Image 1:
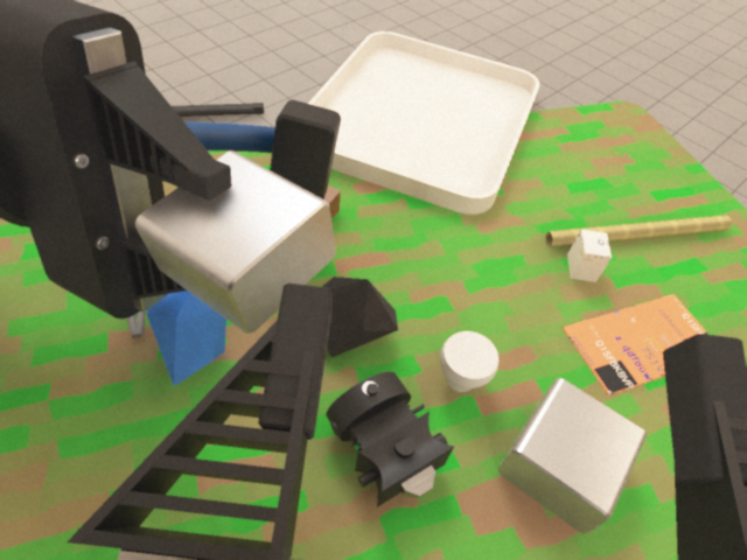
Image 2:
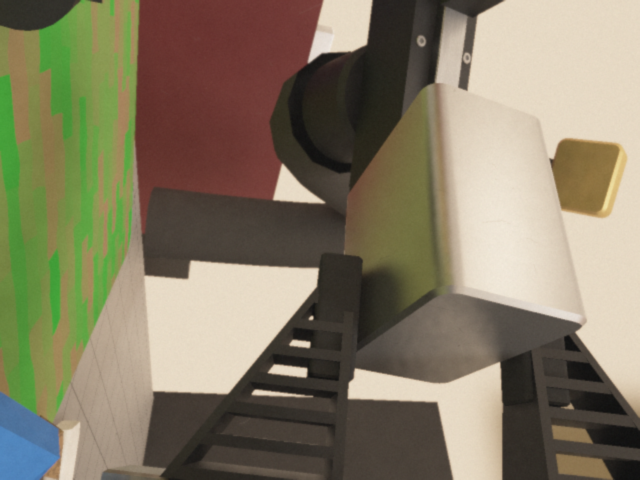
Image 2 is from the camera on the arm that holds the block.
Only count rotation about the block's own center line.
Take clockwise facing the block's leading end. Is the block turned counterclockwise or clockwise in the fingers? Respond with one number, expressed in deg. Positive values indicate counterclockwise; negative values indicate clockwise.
15
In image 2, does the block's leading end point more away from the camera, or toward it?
away
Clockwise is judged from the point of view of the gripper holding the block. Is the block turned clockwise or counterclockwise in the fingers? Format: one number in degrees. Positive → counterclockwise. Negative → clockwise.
-15
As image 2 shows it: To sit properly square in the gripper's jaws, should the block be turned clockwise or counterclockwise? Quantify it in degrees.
15° counterclockwise
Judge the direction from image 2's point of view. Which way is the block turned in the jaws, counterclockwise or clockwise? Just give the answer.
clockwise
